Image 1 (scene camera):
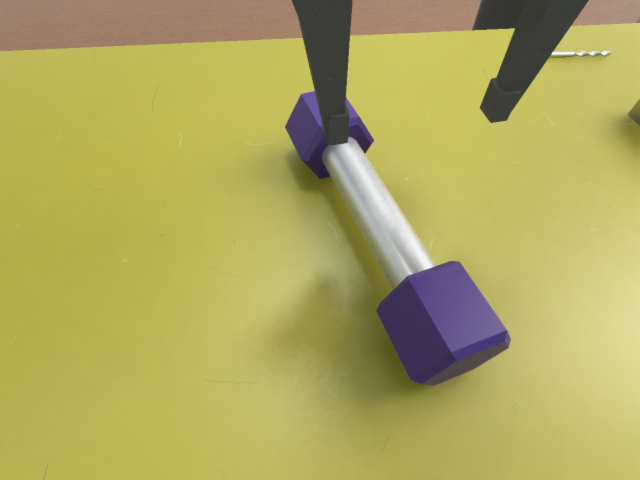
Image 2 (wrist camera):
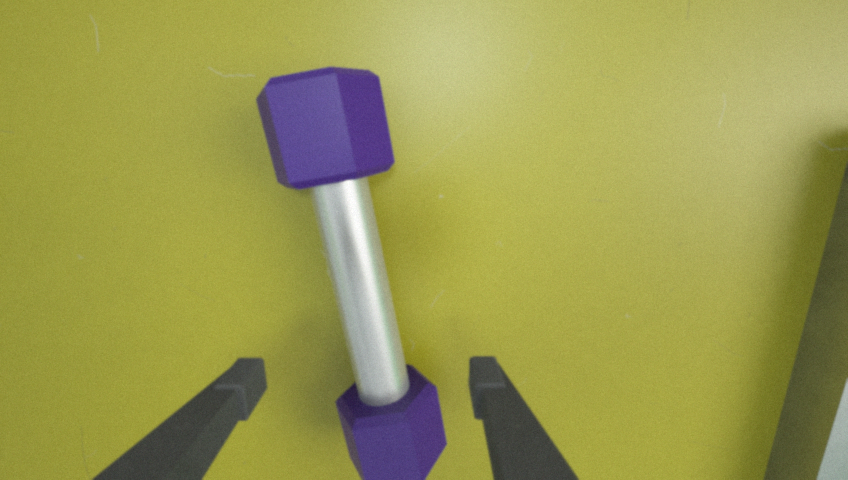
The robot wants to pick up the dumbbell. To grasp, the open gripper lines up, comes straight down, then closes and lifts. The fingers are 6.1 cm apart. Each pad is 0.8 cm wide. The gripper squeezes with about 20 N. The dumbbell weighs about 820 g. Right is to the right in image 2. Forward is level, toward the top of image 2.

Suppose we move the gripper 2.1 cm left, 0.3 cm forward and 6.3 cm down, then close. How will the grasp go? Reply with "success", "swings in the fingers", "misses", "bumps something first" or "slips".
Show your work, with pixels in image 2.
Open fingertips: (274, 287) and (407, 286)
Their height above the table: 1.6 cm
Way in: clear.
The fingers overlap it by 1.8 cm from their tips.
Width at the pads: 2.5 cm
Once gripped, the pads press on it about 5° from head-on.
Weight: about 820 g
Center of mass: (362, 291), 0.1 cm horizontally from the middle of where it's gripped
The pads can hold that.
Answer: success

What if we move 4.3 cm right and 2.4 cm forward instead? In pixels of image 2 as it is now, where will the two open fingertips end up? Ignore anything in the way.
(409, 299) and (623, 298)
